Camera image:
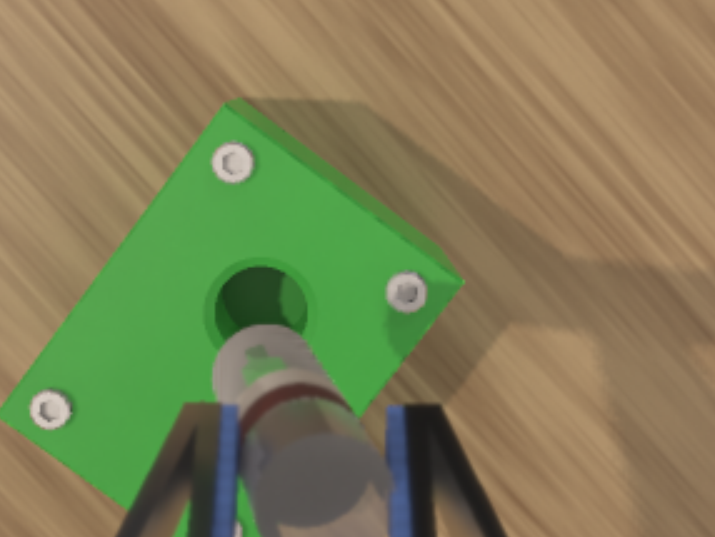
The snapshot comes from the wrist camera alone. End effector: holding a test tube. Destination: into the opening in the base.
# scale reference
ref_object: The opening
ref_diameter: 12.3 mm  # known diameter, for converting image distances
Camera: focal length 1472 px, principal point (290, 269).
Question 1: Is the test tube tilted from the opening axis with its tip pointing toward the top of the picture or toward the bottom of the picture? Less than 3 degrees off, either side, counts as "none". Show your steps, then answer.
Tip at (264, 374)
30 mm back along its center line: (305, 461)
If it were straight, that would be at (253, 447)
The difference has a component of 15.2 px toward the bottom of the picture
At about 11.47 px/mm, that's 15.2 / 11.47 = 1.3 mm
Its back end leans asin(1.3 / 30) = 2° that way, so its tip points toward the top of the picture
=> none

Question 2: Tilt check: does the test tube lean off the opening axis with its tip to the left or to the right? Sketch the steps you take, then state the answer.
Tip at (264, 374)
30 mm back along its center line: (305, 461)
If it were straight, that would be at (253, 447)
The difference has a component of 52.5 px to the right
At about 11.78 px/mm, that's 52.5 / 11.78 = 4.5 mm
Its back end leans asin(4.5 / 30) = 9° that way, so its tip points to the left
=> Left
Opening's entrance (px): (260, 314)
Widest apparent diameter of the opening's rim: 94 px
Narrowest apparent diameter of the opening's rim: 92 px
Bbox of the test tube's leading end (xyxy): [216, 327, 312, 421]
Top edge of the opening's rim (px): (260, 267)
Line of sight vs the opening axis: 10 degrees
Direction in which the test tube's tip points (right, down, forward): [-0.13, -0.18, 0.98]
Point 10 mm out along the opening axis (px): (257, 327)
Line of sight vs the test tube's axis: 16 degrees
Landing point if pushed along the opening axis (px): (274, 314)
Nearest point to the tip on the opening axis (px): (247, 373)
